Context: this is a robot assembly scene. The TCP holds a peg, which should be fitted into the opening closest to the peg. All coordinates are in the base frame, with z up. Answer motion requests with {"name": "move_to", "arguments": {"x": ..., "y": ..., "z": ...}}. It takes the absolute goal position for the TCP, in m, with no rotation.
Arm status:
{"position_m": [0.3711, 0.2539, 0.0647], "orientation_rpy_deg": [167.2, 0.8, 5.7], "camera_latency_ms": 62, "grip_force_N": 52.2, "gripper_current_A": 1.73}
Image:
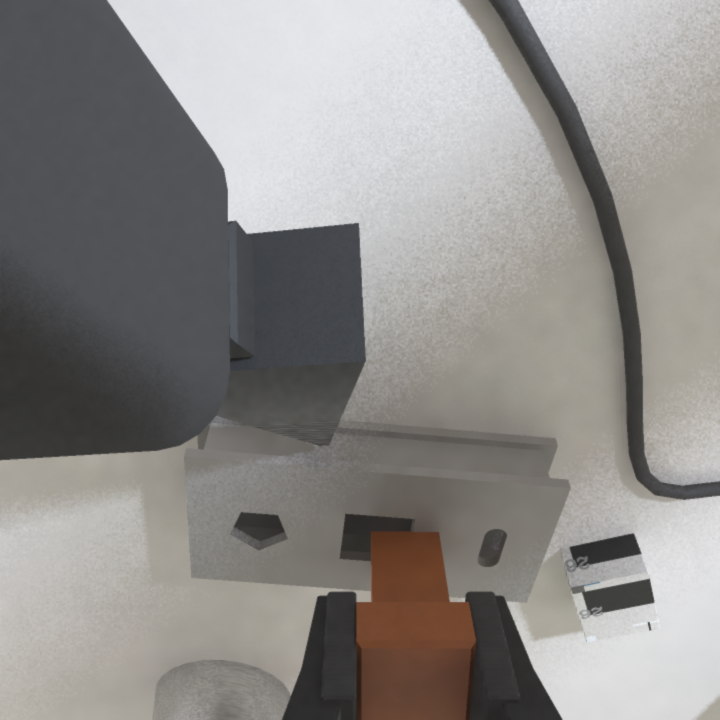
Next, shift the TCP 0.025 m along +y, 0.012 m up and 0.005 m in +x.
{"name": "move_to", "arguments": {"x": 0.3761, "y": 0.2789, "z": 0.0767}}
